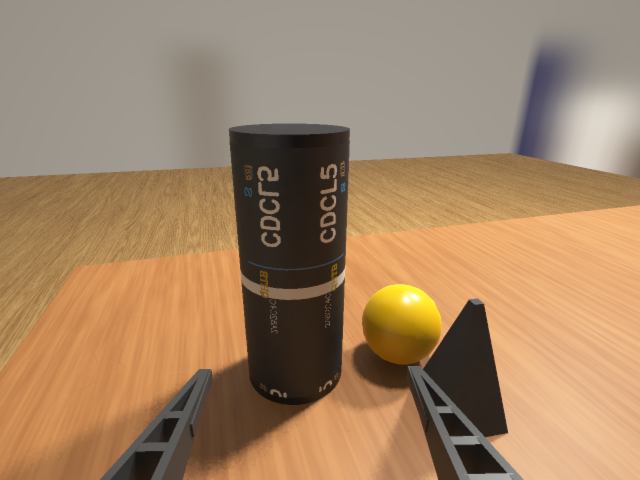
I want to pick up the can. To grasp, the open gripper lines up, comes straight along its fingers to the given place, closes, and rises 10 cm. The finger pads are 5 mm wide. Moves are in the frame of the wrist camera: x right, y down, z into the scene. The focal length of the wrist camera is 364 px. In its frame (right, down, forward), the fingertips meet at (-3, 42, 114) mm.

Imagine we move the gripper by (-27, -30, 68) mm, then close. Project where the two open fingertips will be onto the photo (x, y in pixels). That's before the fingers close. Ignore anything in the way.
(198, 263) and (320, 262)

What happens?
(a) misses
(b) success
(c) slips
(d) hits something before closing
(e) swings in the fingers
d
